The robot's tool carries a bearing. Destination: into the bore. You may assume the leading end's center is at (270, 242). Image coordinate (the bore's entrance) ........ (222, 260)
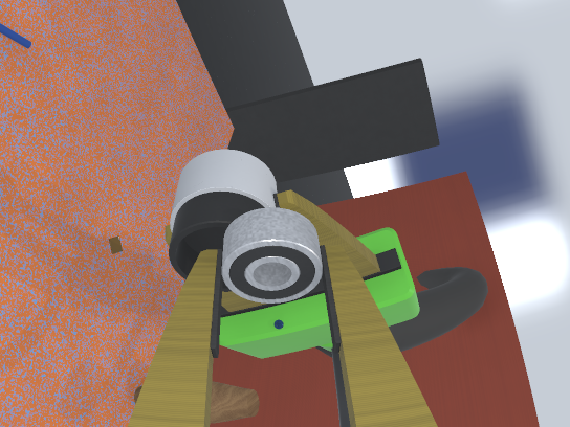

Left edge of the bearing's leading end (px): (223, 240)
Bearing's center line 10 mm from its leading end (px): (272, 266)
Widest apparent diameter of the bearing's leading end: 94 px
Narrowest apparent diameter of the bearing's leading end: 64 px

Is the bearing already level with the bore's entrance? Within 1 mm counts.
Yes
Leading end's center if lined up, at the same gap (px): (222, 260)
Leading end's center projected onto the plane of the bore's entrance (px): (270, 241)

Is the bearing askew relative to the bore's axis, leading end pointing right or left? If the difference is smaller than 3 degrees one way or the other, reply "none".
none

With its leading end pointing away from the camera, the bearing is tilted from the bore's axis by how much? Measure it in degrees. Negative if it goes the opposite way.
0

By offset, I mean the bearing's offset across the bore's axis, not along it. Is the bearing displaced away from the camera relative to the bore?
No

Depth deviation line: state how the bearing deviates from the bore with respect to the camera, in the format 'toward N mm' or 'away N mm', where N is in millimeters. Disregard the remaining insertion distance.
toward 8.8 mm
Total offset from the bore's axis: 17.1 mm
